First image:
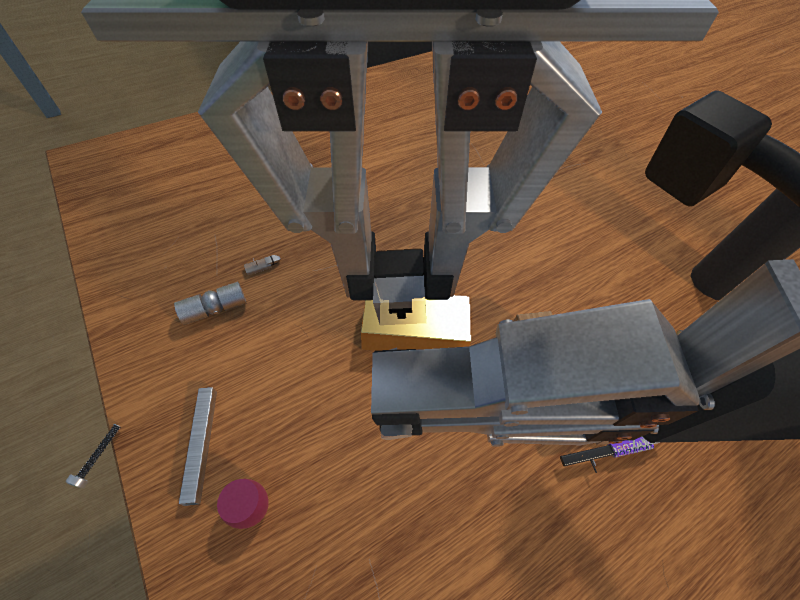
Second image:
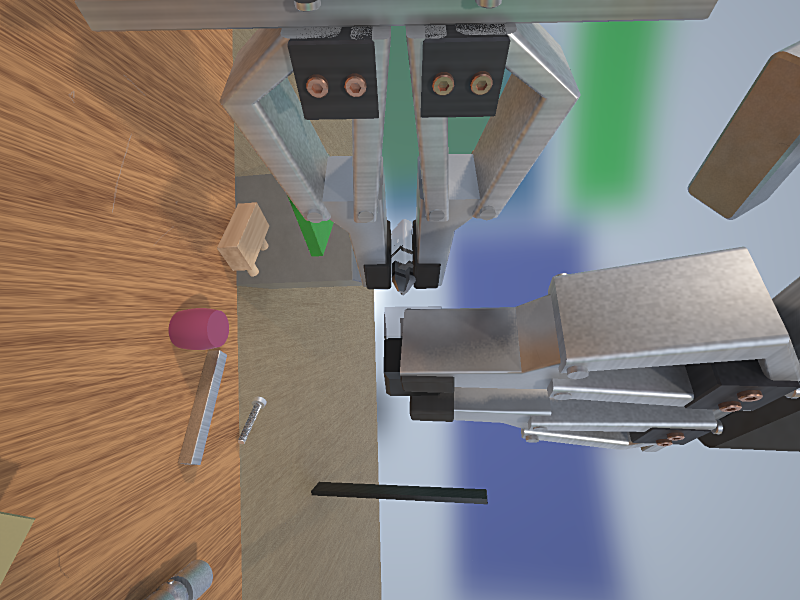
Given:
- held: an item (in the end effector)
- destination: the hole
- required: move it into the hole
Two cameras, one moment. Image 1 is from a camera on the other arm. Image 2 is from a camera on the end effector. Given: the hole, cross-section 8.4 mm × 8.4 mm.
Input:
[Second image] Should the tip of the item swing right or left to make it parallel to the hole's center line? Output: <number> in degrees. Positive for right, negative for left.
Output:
0
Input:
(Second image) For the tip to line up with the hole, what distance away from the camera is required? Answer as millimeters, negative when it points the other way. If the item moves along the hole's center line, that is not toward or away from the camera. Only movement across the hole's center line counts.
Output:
-2
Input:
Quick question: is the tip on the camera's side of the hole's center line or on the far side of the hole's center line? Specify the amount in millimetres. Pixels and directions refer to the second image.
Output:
2 mm to the far side
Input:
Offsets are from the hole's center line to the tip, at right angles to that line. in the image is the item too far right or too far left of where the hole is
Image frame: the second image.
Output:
too far left
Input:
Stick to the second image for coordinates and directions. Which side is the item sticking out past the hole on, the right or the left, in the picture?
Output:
left
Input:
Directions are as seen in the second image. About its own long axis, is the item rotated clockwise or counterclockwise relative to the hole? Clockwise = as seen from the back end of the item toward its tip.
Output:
Counterclockwise
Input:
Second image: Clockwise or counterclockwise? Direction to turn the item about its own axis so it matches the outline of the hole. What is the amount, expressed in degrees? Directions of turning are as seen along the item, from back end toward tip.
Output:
32 degrees clockwise
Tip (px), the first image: (395, 349)
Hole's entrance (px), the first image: (401, 313)
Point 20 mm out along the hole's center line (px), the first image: (401, 364)
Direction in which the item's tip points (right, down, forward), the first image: [-0.01, -0.87, 0.49]
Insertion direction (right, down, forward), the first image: [-0.01, -0.87, 0.48]
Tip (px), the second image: (402, 292)
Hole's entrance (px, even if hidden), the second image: (412, 320)
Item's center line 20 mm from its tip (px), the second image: (401, 249)
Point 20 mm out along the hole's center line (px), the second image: (411, 272)
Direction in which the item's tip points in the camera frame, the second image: [0.01, 0.85, -0.53]
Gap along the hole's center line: 13 mm
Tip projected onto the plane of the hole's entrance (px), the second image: (402, 323)
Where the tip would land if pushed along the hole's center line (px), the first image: (395, 318)
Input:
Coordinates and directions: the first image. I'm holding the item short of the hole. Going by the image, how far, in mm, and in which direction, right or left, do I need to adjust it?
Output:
2 mm, right
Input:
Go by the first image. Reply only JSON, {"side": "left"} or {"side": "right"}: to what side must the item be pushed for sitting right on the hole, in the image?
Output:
{"side": "right"}
